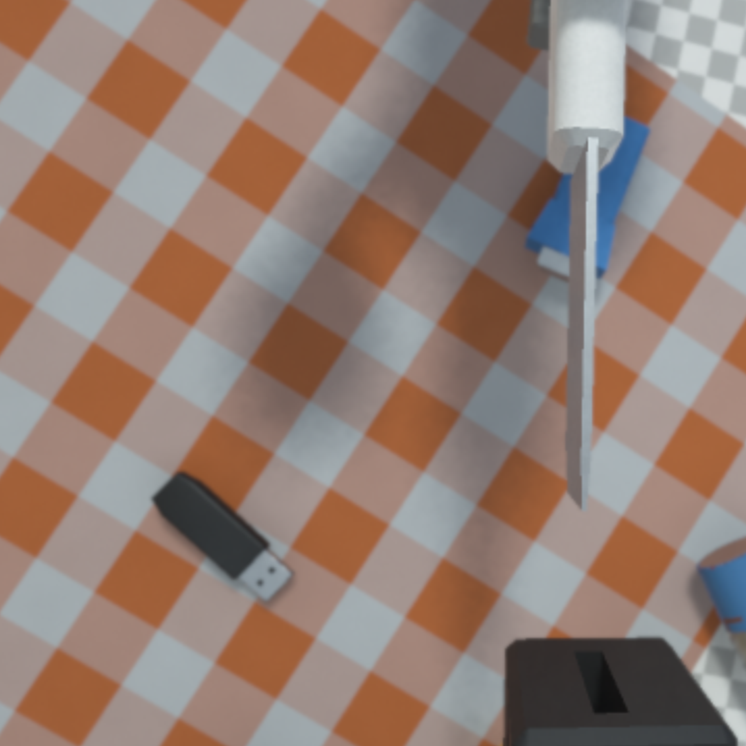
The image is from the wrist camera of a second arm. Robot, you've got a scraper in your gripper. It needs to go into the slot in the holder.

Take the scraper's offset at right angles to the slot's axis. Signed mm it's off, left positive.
4.0 mm

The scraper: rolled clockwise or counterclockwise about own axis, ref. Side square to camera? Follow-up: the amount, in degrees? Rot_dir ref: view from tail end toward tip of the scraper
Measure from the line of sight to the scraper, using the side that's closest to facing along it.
counterclockwise, 6°

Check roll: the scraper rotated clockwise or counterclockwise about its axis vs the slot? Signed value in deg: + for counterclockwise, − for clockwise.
0

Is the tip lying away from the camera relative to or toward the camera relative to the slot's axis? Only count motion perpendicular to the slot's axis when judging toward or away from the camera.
away

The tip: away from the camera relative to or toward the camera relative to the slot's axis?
away

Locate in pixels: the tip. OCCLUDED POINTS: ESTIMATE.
(576, 500)

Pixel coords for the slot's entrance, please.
(598, 679)

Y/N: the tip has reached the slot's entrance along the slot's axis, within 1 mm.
no

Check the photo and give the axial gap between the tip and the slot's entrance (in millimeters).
26.1 mm

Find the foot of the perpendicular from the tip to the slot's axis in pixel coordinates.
(602, 505)

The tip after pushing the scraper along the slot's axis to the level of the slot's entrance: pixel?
(572, 669)

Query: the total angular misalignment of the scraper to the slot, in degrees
0°
